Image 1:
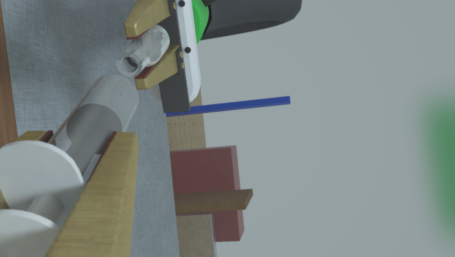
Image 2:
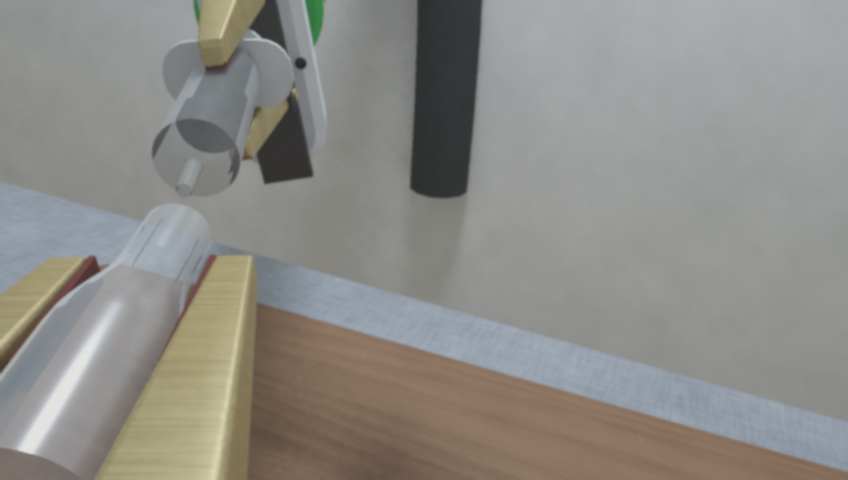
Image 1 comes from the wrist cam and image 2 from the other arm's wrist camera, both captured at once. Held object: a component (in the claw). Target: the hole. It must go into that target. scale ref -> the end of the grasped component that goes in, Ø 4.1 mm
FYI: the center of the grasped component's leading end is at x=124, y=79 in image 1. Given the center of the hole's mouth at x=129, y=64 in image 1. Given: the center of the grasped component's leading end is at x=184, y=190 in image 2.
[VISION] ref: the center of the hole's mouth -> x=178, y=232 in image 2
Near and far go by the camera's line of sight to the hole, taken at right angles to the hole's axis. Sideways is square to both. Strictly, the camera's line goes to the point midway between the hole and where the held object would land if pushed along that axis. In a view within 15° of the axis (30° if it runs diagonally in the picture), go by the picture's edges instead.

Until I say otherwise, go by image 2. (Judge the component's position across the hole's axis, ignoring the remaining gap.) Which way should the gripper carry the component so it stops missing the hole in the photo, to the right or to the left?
It should carry it to the right.

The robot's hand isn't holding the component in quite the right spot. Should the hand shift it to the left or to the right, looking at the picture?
It should shift it to the right.

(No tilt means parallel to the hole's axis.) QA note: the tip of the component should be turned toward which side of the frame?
Left

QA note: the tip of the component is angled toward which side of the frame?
Right

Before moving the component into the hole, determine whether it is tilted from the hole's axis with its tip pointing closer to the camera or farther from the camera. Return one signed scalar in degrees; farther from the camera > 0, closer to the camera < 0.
-4
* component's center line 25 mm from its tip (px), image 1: x=109, y=105
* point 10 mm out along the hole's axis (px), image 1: x=123, y=70
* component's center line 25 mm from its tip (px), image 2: x=202, y=144
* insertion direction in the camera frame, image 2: [0.01, 0.52, -0.85]
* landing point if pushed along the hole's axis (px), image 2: x=160, y=227
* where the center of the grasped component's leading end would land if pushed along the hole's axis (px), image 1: x=133, y=70
